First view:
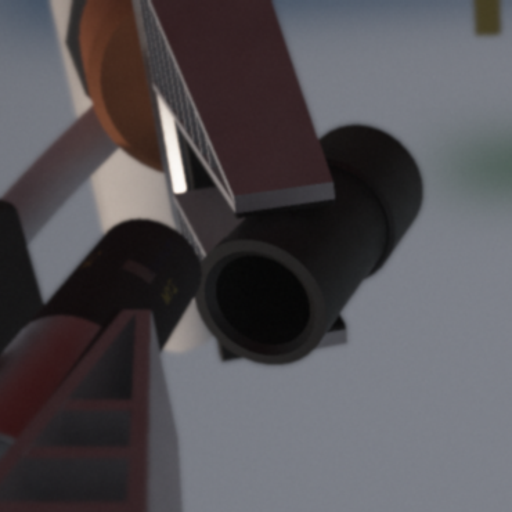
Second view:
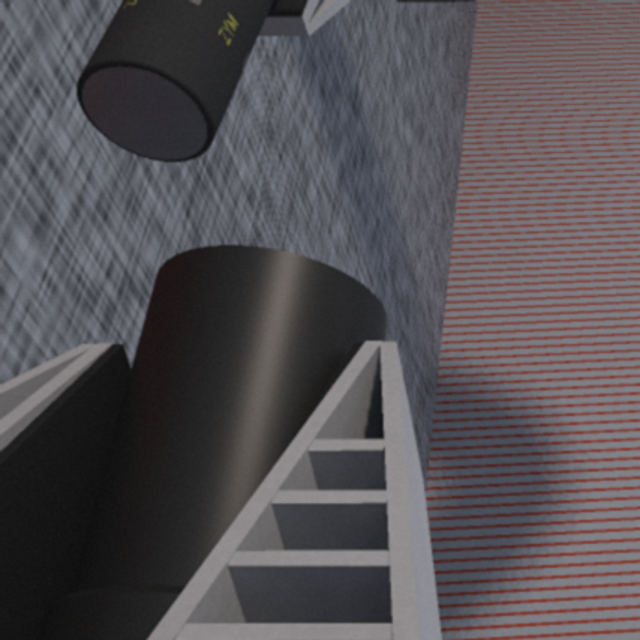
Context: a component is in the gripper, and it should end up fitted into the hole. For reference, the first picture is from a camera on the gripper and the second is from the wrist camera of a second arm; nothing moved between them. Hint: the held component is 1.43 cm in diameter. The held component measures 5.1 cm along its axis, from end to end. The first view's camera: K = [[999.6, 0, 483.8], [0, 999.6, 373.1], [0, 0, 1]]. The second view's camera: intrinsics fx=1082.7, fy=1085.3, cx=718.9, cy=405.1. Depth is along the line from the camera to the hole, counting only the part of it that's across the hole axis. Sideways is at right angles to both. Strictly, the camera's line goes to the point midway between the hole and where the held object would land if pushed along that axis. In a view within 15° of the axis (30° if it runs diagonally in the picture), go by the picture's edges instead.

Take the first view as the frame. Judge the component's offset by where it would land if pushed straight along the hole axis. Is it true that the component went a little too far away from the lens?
No

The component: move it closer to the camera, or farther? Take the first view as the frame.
Farther

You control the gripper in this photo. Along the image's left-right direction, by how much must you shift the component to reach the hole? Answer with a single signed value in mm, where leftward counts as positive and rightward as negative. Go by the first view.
-15.2 mm

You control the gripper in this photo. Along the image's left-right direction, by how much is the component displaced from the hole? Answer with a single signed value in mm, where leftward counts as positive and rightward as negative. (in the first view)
+15.2 mm

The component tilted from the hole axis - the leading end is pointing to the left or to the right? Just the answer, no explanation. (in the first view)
Left

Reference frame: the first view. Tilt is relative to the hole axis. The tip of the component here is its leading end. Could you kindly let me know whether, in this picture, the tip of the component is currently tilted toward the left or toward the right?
The tip is tilted toward the left.

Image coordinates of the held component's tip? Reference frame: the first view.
x=150, y=265

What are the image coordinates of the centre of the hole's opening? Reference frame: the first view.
x=259, y=304

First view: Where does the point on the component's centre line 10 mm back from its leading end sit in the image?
x=126, y=298

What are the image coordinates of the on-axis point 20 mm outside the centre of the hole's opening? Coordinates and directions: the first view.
x=206, y=366

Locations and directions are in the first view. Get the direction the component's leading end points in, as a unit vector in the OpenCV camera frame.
[0.02, -0.52, 0.85]

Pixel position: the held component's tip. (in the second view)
x=145, y=115

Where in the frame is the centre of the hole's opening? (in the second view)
x=275, y=305

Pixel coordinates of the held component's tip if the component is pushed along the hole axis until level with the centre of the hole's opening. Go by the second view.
x=95, y=284

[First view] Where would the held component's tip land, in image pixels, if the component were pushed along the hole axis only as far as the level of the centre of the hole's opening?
x=218, y=206

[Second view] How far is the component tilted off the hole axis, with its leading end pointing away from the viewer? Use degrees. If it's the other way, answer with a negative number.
-9
